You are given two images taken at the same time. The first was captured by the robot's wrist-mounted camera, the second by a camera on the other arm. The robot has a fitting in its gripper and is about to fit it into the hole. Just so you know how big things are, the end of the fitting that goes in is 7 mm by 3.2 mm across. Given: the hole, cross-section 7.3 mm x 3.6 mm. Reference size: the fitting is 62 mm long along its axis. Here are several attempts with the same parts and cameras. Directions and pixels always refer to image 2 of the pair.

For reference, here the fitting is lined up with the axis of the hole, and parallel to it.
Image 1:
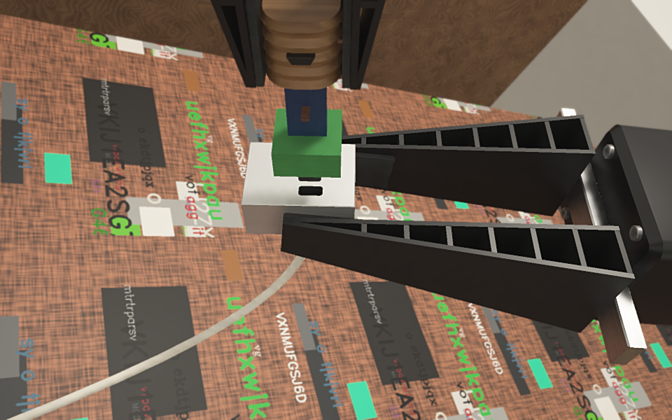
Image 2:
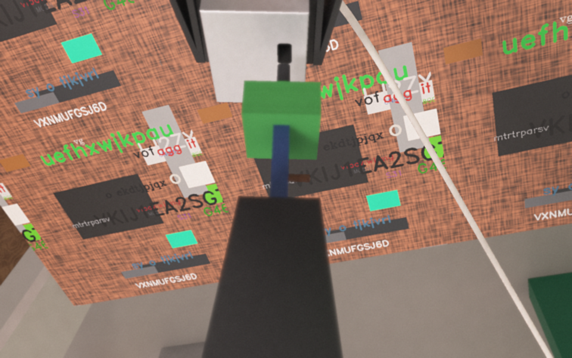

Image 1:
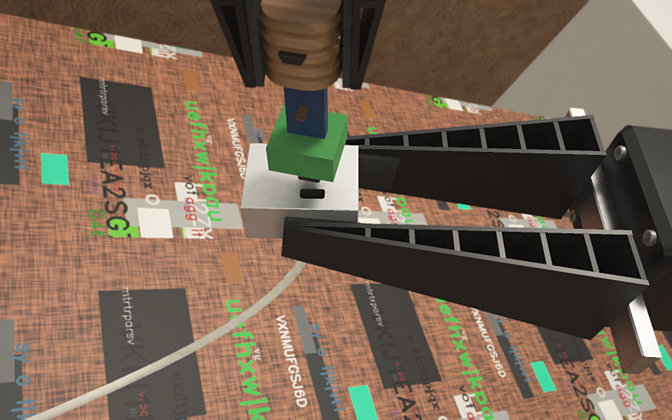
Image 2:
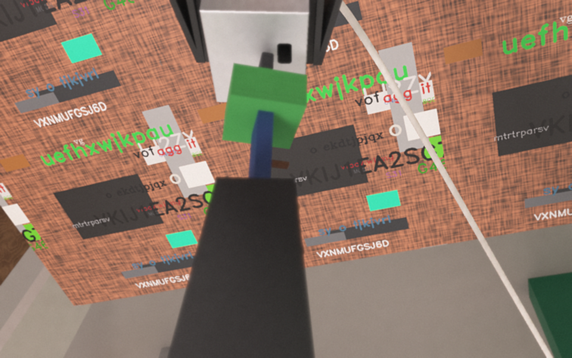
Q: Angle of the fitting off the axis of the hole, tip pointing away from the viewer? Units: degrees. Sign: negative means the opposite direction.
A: 0
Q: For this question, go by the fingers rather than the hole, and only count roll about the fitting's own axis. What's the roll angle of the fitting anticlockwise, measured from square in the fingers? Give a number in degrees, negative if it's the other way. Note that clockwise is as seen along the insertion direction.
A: -12
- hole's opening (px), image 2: [284, 53]
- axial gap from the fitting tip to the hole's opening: 2 mm

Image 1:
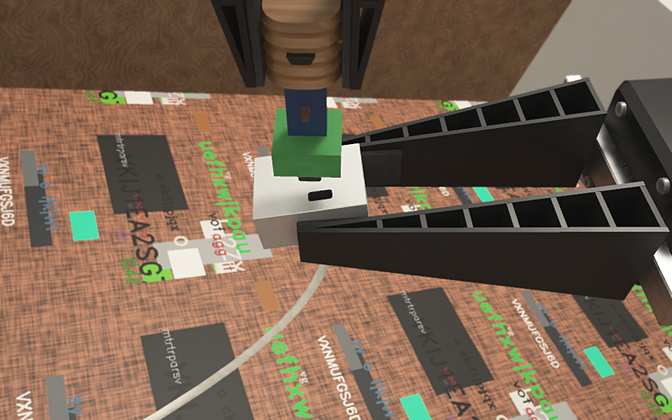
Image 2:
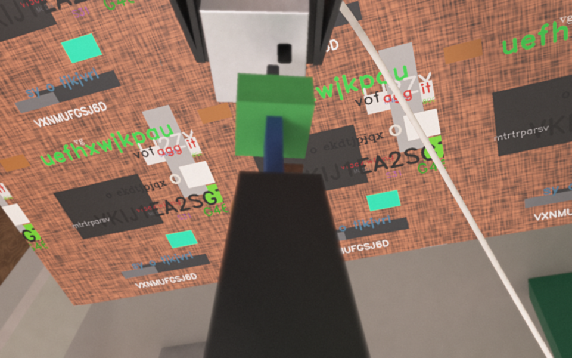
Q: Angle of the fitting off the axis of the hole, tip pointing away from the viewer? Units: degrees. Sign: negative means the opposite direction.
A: 8
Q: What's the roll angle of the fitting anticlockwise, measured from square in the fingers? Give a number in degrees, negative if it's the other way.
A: 0
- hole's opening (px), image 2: [284, 53]
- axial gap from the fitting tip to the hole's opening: 5 mm

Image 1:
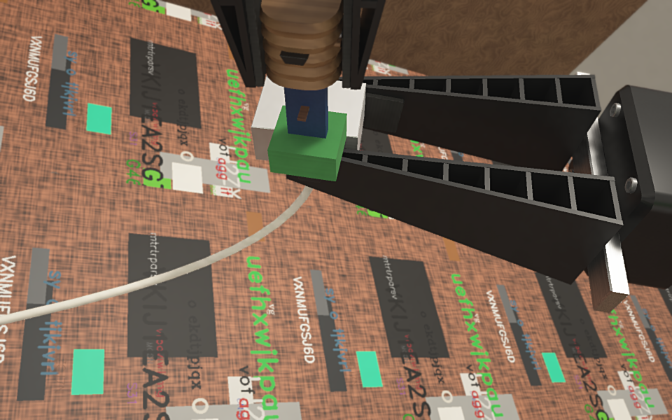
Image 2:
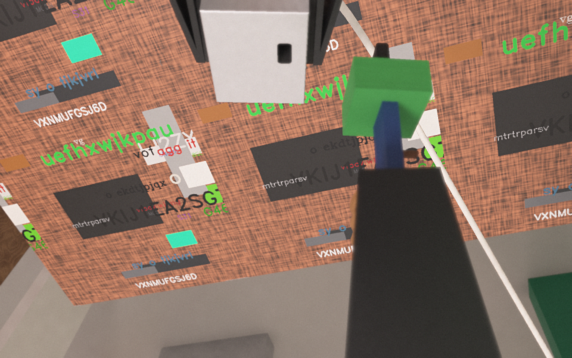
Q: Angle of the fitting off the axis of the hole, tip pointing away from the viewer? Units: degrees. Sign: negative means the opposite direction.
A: 0
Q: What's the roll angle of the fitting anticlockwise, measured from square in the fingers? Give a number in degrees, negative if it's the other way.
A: -9
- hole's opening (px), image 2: [284, 53]
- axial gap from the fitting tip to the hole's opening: 0 mm

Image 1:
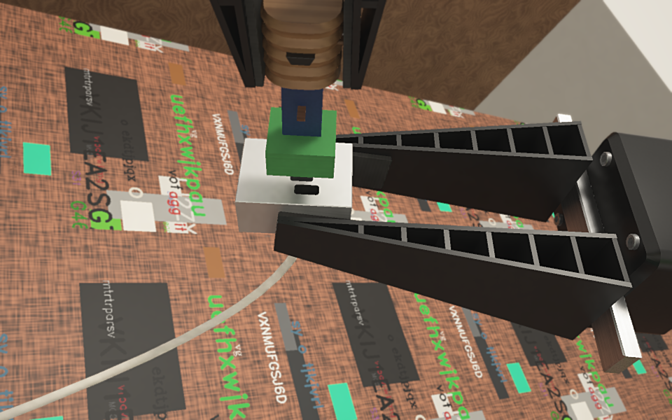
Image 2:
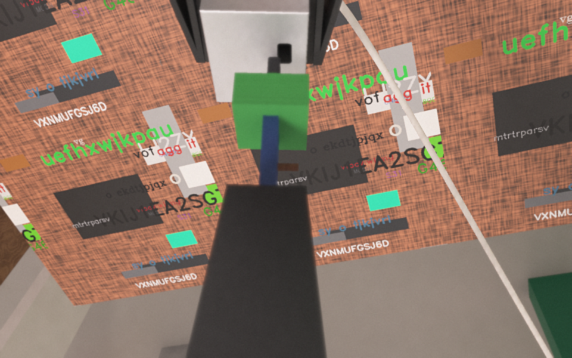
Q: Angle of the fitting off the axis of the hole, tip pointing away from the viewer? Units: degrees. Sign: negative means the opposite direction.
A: 0
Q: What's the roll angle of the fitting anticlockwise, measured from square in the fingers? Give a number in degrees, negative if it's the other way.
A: 0
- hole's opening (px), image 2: [284, 53]
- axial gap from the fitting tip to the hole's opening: 3 mm
